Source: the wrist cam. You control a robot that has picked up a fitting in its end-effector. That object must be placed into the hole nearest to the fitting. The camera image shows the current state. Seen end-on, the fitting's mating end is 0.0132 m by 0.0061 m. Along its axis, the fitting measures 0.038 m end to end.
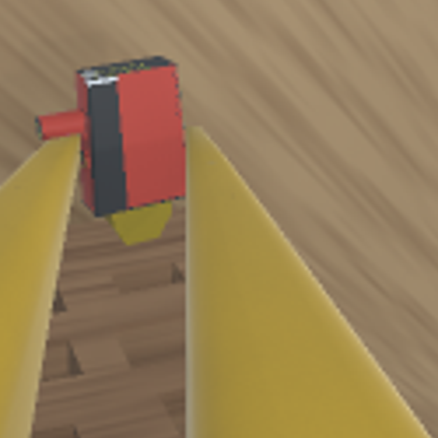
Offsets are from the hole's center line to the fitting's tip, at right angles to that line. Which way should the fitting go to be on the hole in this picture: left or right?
right

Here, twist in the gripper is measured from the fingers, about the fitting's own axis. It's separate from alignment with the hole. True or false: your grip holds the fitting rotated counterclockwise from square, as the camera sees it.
True

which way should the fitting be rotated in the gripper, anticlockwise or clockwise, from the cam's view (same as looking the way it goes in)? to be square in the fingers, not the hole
clockwise

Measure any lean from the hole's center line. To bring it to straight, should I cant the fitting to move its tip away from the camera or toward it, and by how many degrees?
Tip away from the camera, 7.6°

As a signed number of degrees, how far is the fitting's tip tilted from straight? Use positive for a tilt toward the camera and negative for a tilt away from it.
+7.6°

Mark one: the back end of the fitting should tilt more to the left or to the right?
right

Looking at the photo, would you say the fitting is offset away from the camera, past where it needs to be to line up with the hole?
Yes

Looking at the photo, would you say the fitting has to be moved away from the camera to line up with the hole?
No
